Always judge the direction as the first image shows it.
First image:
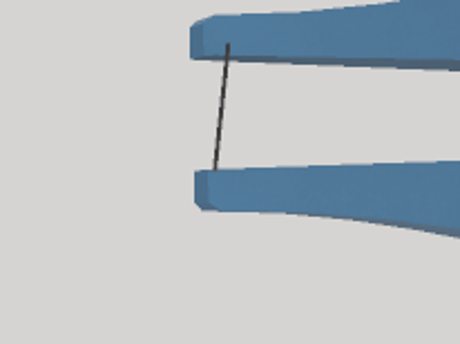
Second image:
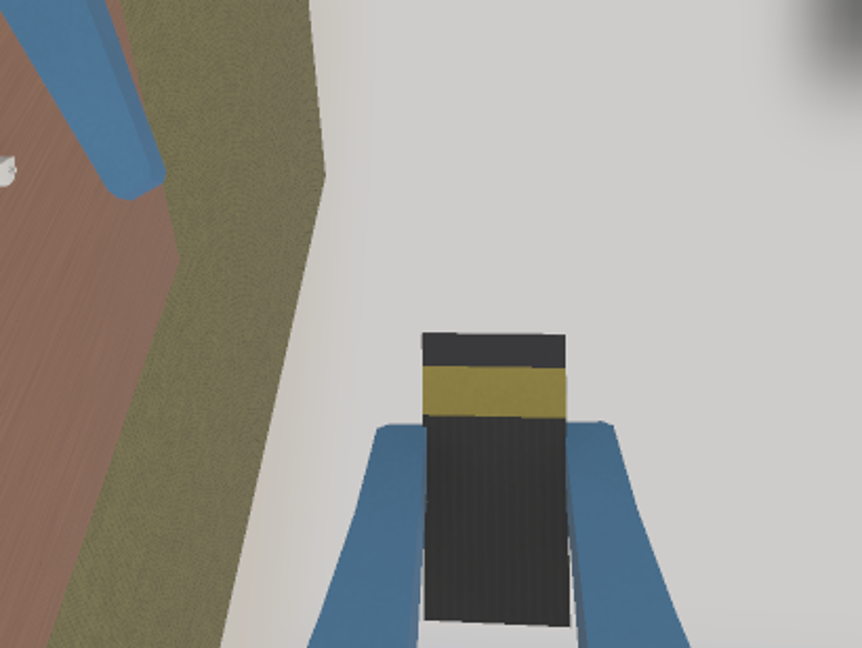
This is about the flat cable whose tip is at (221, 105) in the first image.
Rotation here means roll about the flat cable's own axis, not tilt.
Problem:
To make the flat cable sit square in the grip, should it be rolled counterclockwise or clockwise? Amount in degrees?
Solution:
Counterclockwise, 8 degrees

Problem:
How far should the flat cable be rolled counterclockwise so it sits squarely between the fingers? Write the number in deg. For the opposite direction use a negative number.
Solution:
8
